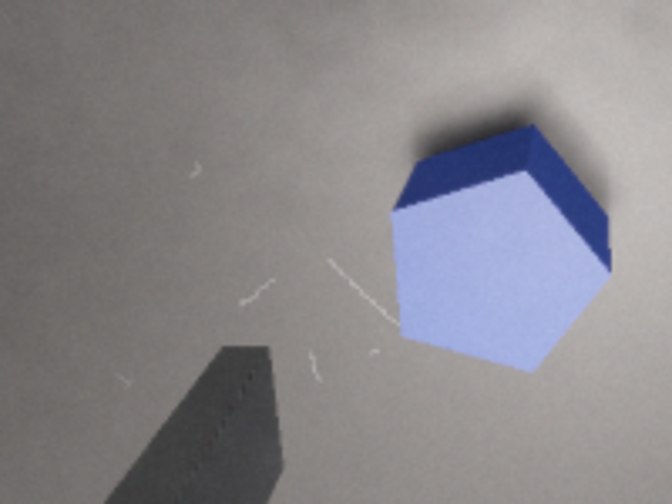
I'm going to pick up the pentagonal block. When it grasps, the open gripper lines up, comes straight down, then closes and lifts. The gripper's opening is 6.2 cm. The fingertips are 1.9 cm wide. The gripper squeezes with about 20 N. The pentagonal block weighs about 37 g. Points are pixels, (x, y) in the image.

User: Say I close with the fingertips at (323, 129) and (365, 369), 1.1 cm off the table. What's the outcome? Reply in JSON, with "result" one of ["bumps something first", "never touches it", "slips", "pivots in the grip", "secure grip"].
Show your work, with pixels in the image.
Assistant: Way in: clear.
Between the pads: nothing. They close 0.5 cm to the side of it.
Answer: {"result": "never touches it"}
